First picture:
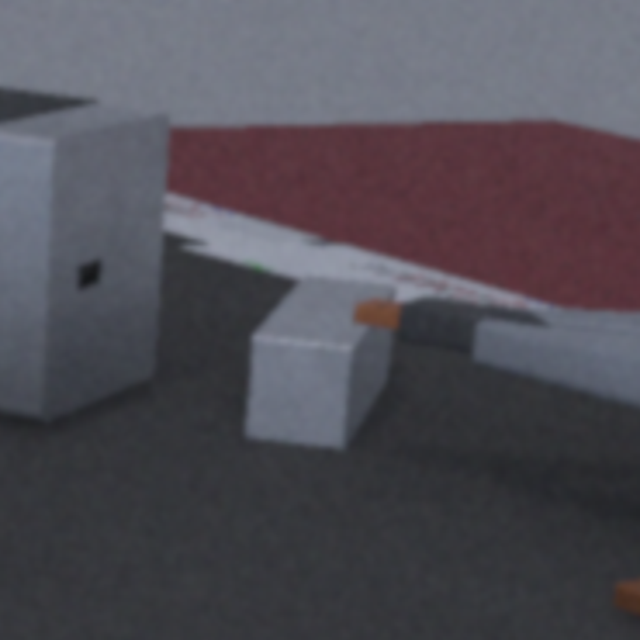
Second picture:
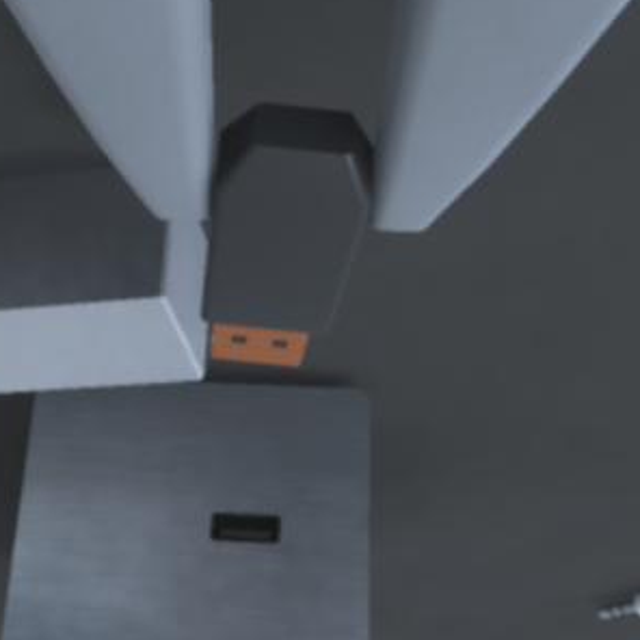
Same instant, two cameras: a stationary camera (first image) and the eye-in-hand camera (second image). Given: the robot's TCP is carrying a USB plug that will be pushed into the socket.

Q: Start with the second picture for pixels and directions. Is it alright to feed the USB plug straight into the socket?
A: Not yet. Swing the USB plug's rear end 5° to the left, pivoting on its tip. Move the USB plug 1.1 mm to the left and 1.6 mm away from the viewer. Then guide it straight in.

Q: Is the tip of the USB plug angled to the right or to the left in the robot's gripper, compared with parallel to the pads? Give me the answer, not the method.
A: Left
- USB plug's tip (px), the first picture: (364, 310)
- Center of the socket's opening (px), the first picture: (89, 274)
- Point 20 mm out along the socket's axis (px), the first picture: (165, 286)
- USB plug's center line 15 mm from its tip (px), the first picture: (423, 319)
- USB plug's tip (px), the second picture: (256, 348)
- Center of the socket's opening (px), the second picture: (245, 528)
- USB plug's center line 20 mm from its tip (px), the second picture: (274, 264)
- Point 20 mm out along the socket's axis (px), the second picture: (246, 486)
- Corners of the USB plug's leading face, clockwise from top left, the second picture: (212, 328), (301, 338), (299, 367), (210, 358)
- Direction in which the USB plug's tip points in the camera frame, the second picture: [-0.06, 0.37, 0.93]
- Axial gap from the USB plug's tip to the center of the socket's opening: 70.5 mm
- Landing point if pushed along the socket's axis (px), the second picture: (250, 536)
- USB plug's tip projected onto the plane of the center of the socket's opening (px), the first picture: (87, 268)

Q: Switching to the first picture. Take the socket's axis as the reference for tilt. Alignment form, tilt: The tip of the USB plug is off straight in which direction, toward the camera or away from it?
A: The tip is off straight by 6° away from the camera.

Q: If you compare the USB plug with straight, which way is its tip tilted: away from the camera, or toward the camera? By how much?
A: Away from the camera, 6 degrees

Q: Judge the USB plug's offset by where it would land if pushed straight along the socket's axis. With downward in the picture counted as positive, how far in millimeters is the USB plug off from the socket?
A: -1.4 mm

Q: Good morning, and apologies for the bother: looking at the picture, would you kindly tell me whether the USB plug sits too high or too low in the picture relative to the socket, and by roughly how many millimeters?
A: Too high, by 1.4 mm
